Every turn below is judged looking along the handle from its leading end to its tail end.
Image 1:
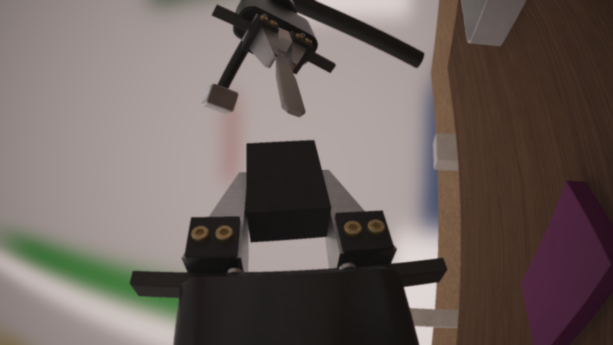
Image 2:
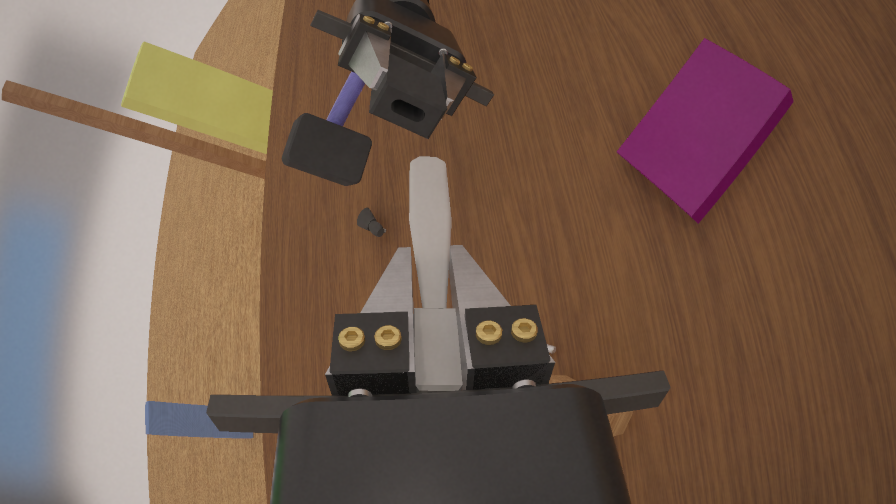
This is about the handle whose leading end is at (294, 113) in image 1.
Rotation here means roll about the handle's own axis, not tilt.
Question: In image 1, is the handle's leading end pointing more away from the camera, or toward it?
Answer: Toward
